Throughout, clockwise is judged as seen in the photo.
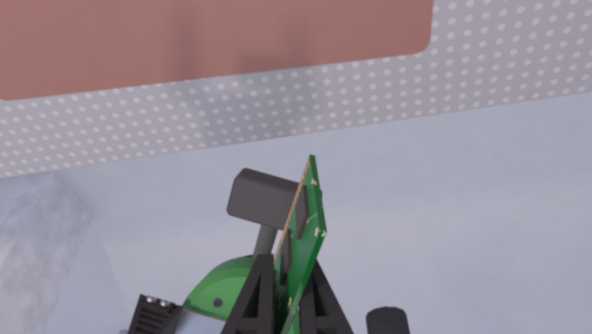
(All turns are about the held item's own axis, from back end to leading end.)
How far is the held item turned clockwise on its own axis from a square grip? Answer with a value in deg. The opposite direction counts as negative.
16.9
